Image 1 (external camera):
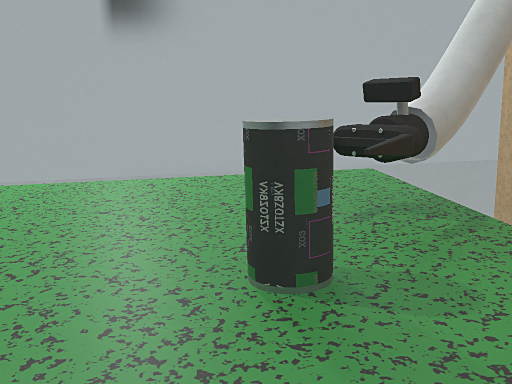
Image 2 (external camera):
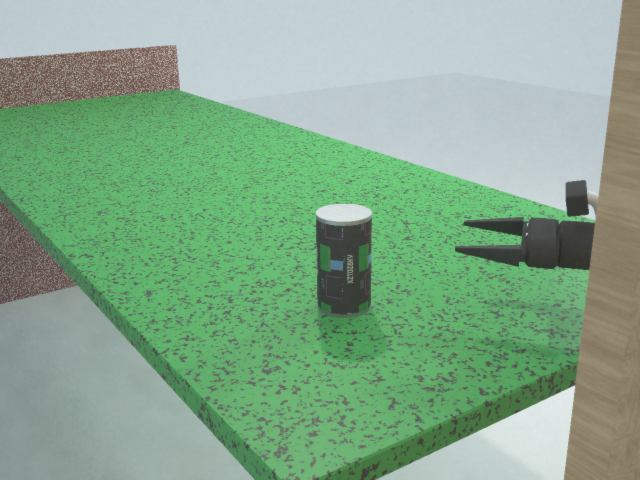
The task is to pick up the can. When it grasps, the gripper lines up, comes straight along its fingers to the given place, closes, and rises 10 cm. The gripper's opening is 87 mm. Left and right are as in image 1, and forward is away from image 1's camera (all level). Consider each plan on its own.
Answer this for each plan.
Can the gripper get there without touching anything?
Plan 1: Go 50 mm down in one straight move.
Yes
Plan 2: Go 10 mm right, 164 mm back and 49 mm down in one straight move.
No
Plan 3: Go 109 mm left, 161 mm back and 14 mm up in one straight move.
No
